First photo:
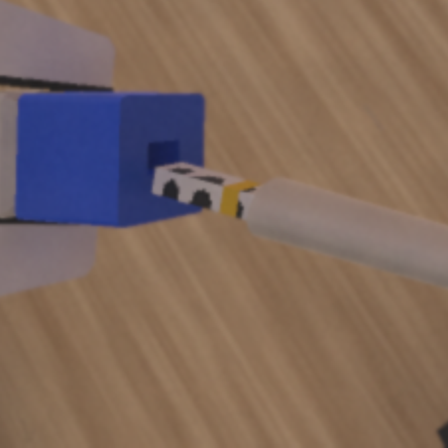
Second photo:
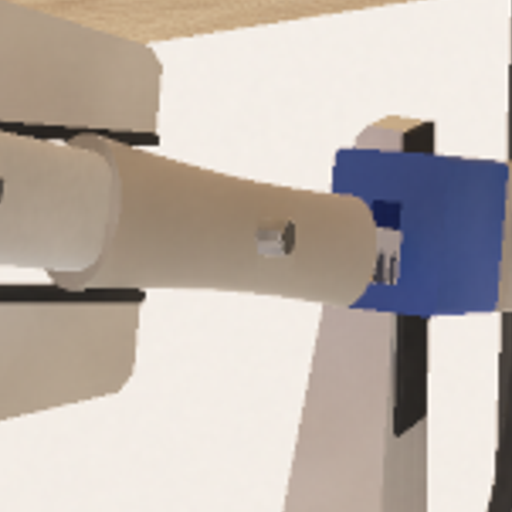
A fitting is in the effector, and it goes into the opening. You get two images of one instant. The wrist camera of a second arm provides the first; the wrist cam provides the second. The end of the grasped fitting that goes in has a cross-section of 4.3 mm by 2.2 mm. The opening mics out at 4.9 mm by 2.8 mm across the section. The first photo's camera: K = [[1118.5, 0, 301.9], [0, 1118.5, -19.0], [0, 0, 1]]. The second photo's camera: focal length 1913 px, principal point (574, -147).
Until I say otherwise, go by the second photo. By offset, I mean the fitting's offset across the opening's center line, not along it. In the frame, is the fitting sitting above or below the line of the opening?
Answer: Below

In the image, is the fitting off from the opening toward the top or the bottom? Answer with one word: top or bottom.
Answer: bottom

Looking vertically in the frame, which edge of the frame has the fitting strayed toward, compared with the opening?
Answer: The bottom edge

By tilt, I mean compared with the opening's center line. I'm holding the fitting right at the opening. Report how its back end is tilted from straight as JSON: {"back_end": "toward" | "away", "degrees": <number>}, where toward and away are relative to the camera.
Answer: {"back_end": "toward", "degrees": 11}

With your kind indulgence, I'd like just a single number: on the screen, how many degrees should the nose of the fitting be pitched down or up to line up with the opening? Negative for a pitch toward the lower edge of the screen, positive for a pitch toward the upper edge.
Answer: +3°

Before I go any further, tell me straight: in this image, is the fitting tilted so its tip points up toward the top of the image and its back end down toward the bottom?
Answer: No

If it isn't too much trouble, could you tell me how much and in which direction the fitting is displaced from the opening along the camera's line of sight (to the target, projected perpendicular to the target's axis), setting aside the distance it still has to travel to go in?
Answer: 1.4 mm toward the camera
